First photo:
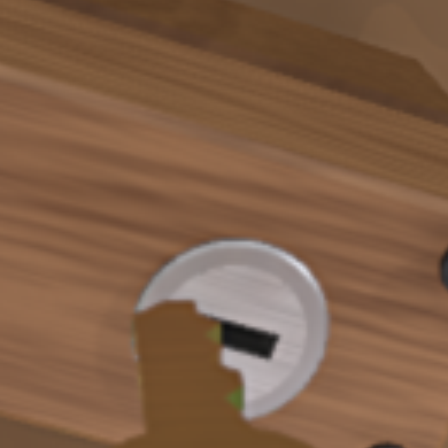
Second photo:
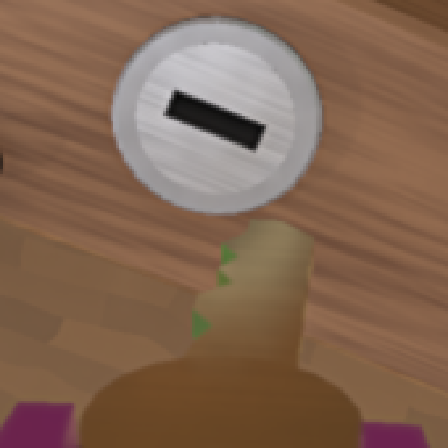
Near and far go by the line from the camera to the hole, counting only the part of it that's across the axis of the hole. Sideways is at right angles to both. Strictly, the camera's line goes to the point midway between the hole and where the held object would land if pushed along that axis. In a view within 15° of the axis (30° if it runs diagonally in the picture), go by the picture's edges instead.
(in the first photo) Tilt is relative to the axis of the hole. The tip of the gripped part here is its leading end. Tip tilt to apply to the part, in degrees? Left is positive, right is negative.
+2°
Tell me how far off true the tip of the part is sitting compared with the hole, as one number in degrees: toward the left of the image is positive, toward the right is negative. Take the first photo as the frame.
-2°
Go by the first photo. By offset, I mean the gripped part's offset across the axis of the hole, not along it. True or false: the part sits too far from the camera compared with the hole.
False
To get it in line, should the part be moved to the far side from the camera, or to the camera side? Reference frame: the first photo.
To the far side from the camera, 8 mm.
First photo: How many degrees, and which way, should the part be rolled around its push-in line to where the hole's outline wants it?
19° clockwise.
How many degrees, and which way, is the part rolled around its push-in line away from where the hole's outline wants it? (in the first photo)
19° counterclockwise.
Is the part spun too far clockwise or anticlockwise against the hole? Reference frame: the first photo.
anticlockwise
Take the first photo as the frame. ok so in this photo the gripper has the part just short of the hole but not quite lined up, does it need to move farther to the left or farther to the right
farther to the right
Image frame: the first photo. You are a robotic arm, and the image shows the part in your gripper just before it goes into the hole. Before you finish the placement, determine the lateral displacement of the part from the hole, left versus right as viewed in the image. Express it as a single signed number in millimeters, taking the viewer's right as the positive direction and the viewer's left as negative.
-4 mm
